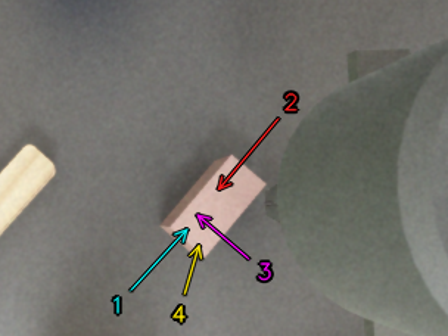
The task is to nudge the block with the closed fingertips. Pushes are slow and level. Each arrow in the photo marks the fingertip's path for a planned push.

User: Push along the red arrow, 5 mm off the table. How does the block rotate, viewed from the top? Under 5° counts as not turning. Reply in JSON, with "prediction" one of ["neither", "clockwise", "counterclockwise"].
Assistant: {"prediction": "neither"}
